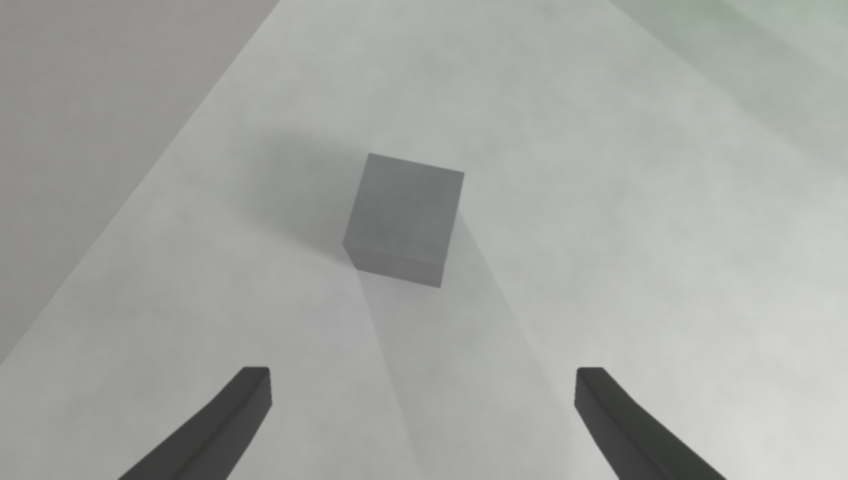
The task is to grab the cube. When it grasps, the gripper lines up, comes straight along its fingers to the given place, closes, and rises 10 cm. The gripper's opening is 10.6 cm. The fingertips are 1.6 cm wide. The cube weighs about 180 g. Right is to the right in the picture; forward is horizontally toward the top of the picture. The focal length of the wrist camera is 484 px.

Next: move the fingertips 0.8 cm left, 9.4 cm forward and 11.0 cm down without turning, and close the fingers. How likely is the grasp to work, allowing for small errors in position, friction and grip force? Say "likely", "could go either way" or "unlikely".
likely

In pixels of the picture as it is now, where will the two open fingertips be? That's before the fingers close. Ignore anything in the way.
[325, 233] and [495, 233]

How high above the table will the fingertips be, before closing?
3.0 cm

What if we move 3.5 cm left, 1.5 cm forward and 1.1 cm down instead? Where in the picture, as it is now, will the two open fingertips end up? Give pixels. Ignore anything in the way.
[192, 347] and [471, 348]

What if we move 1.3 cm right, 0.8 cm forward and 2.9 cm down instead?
[325, 367] and [583, 368]

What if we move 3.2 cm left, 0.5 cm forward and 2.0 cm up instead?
[151, 371] and [489, 371]
